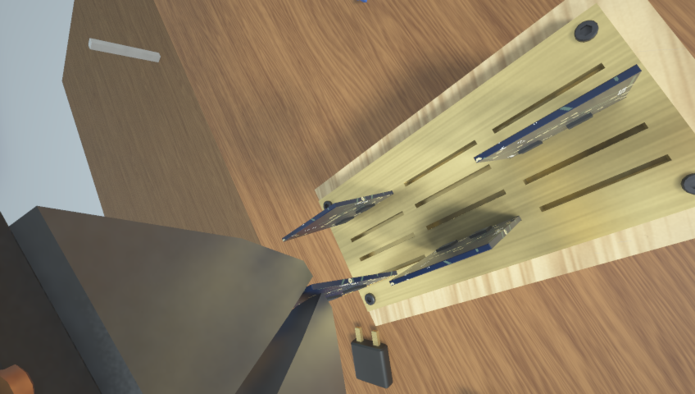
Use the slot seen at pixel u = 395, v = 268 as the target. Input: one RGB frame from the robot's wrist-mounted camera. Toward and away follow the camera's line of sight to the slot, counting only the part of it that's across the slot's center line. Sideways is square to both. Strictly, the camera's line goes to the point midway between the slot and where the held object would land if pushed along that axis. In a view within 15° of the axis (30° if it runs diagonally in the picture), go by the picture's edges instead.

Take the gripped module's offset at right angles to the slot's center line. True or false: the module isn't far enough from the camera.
False
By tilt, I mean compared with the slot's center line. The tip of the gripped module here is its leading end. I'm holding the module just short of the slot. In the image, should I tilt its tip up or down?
Up
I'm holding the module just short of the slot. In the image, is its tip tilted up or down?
Down
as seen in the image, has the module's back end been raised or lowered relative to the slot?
it's been raised.
